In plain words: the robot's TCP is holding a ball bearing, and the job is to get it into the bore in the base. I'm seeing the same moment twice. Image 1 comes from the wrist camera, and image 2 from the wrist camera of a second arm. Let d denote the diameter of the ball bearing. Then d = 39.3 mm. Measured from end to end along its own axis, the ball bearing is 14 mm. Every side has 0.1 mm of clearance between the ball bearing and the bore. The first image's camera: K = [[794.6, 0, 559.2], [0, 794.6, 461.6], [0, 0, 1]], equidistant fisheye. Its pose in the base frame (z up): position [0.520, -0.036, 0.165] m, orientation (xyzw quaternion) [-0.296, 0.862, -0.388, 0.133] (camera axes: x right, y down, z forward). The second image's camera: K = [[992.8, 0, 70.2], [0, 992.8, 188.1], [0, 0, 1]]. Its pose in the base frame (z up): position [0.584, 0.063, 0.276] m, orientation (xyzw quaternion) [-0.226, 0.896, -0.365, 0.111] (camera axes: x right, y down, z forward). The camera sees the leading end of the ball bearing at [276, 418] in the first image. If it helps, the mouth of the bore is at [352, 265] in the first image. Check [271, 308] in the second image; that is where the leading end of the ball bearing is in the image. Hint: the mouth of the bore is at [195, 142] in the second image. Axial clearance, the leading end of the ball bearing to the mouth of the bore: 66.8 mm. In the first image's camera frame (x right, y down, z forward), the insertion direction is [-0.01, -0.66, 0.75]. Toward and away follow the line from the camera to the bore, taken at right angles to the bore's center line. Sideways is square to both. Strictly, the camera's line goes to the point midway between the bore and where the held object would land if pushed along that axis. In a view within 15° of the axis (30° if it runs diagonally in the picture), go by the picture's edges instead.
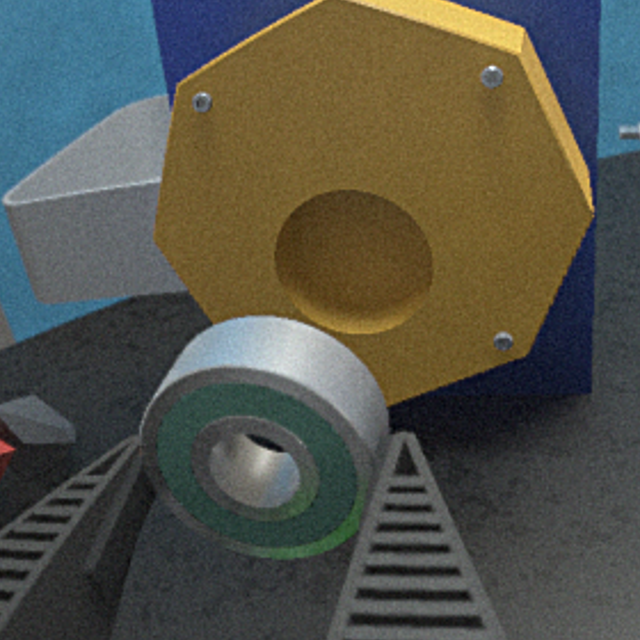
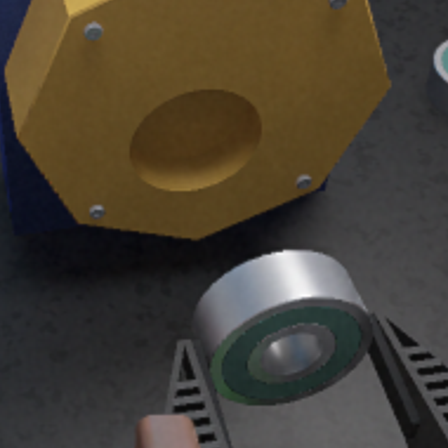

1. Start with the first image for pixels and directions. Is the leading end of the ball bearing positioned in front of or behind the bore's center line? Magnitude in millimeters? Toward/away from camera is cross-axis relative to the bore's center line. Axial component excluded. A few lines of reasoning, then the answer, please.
The first image: leading end at [276, 418], bore at [352, 265]
The second image: leading end at [271, 308], bore at [195, 142]
Let g be the gap along the axis, d the offset away from the first image's camera, and s the offset to the right in the first image
s ≈ -2.2 mm
In the first image it looks 28.6 mm out along the axis: 0.5 g + 0.86 d + 0.01 s = 28.6
In the second image it looks 43.6 mm out along the axis: 0.71 g + 0.47 d + 0.52 s = 43.6
Solving: g = 66.6 mm, d = -5.5 mm
Answer: 5.5 mm in front
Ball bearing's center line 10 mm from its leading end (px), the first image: [260, 455]
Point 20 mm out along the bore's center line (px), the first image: [334, 307]
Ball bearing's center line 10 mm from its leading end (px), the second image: [285, 340]
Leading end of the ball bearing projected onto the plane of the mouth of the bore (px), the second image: [200, 126]
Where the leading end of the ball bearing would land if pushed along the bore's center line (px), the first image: [353, 242]
